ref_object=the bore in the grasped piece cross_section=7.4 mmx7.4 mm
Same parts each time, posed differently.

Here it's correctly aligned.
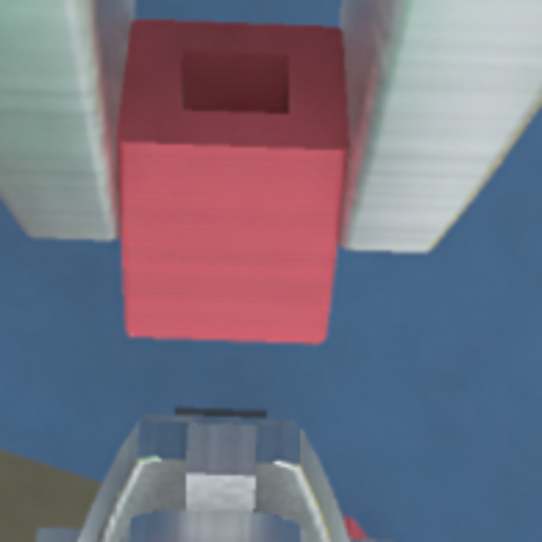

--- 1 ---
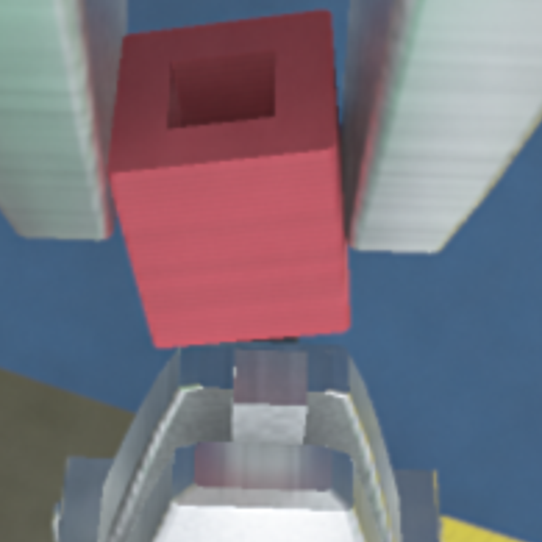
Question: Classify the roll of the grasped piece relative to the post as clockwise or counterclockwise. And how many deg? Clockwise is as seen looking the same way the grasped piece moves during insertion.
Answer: 0°

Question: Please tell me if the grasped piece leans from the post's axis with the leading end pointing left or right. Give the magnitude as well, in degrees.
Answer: Right, 10°

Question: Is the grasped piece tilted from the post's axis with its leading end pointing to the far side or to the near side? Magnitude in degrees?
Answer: Far side, 1°

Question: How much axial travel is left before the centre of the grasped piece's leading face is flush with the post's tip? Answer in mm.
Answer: 12.2 mm

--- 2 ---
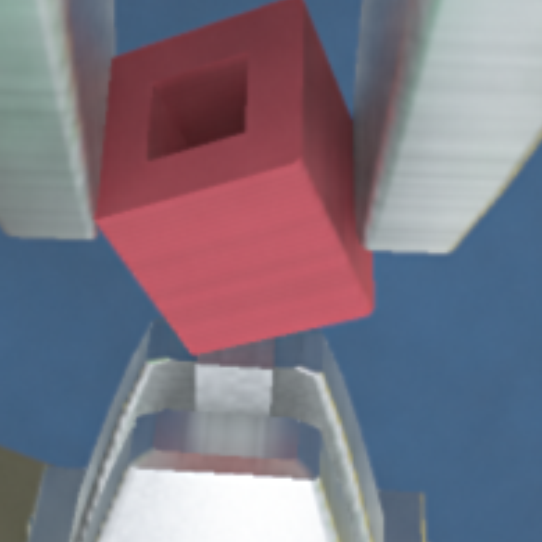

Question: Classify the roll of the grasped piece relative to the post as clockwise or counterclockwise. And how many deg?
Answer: Clockwise, 1°

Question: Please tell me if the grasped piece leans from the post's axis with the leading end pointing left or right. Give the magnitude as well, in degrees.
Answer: Right, 24°

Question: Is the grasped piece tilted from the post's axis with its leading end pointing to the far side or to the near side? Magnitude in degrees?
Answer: Far side, 15°

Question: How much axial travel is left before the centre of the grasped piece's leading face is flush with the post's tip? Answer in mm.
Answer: 8.6 mm

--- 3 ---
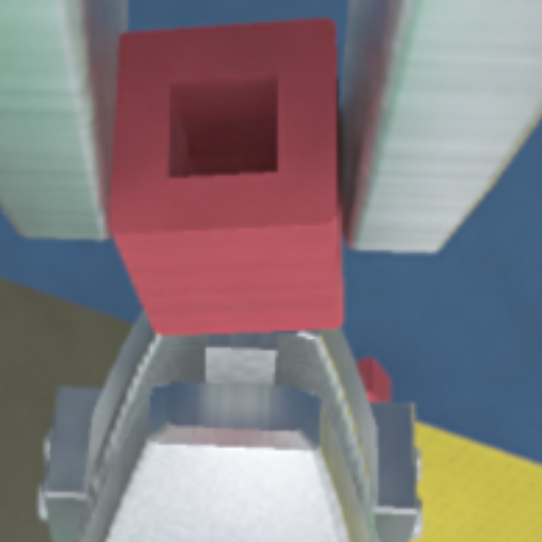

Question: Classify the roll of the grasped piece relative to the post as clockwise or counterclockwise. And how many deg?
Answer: Counterclockwise, 1°

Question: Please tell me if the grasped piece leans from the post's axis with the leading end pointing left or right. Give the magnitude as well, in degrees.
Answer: Right, 7°

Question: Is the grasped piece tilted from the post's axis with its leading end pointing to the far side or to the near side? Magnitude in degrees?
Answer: Far side, 17°

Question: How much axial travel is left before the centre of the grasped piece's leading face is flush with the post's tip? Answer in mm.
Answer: 13.9 mm

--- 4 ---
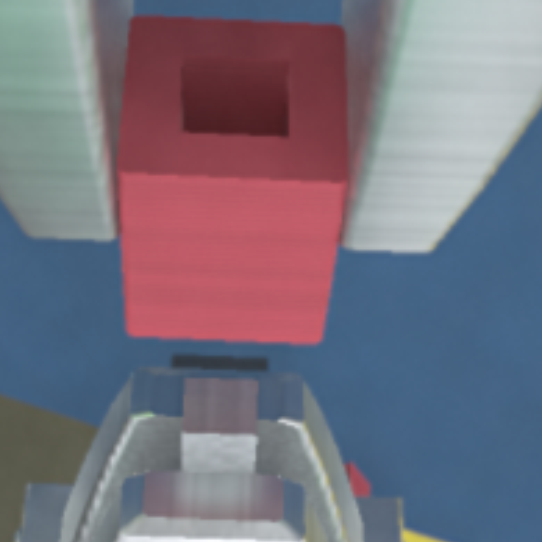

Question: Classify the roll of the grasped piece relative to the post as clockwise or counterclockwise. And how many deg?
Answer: 0°

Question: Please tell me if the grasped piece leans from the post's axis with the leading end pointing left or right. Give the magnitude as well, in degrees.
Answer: Left, 1°

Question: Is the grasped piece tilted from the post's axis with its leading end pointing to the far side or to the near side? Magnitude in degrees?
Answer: Far side, 6°

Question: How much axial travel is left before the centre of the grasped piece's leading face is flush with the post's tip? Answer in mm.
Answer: 12.3 mm

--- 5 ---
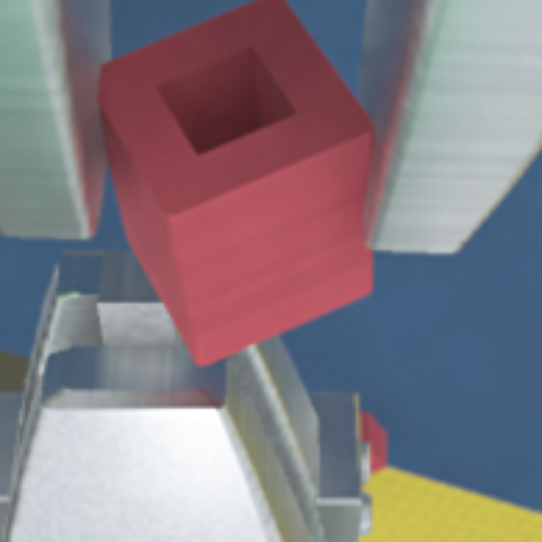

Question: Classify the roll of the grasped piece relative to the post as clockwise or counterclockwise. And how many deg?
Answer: Counterclockwise, 25°

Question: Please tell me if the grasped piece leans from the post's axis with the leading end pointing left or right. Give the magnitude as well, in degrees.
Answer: Right, 5°

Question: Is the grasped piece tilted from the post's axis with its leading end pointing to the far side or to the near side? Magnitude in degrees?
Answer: Far side, 7°

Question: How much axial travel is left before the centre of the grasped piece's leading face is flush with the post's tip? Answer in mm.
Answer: 6.1 mm

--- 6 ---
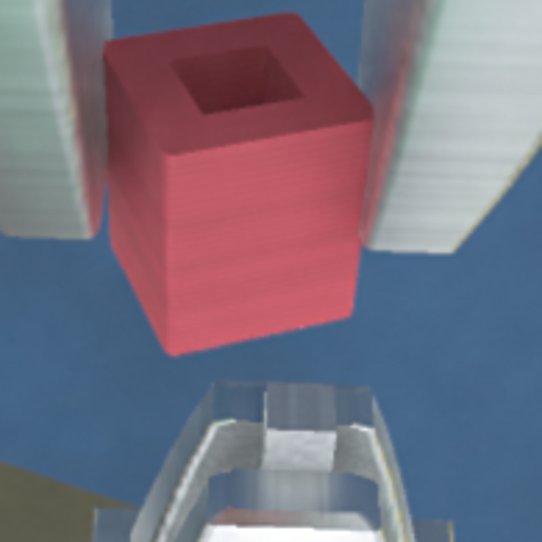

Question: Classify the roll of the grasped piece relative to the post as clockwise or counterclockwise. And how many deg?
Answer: Counterclockwise, 22°

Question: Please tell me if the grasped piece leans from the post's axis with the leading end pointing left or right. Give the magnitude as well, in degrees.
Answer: 0°

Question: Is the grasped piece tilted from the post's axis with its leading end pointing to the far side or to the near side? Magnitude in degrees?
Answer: 0°

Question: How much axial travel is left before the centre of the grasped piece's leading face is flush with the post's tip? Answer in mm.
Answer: 17.7 mm

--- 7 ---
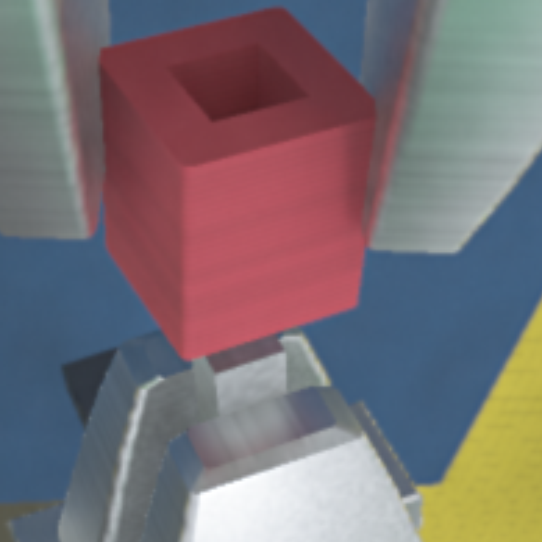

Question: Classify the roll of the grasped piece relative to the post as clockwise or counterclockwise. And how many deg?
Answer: Counterclockwise, 5°

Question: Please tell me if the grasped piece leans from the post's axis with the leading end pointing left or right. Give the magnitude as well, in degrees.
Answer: Left, 5°

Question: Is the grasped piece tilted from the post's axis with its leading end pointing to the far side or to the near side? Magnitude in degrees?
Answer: Near side, 2°

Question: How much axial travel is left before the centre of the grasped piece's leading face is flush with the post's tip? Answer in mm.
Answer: 8.0 mm
